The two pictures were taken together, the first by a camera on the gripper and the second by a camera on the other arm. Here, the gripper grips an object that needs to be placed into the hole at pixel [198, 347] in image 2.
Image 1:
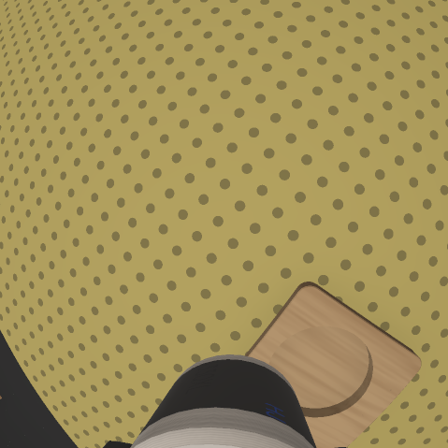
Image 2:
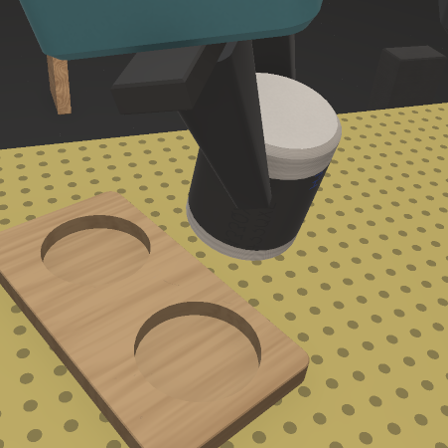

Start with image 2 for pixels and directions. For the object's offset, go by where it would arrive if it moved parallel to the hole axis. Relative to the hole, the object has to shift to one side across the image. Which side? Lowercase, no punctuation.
left
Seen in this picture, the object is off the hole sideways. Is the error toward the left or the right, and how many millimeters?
Toward the right, 9.5 mm
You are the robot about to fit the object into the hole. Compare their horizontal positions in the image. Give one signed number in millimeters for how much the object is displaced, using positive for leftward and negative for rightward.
-9.5 mm
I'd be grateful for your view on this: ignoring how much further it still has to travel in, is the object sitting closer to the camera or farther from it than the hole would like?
farther
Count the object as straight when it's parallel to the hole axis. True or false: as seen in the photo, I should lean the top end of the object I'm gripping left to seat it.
True
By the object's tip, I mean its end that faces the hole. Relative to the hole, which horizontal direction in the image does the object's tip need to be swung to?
Right
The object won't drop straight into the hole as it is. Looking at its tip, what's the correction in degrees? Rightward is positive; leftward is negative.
+8°
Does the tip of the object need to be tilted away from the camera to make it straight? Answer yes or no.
no
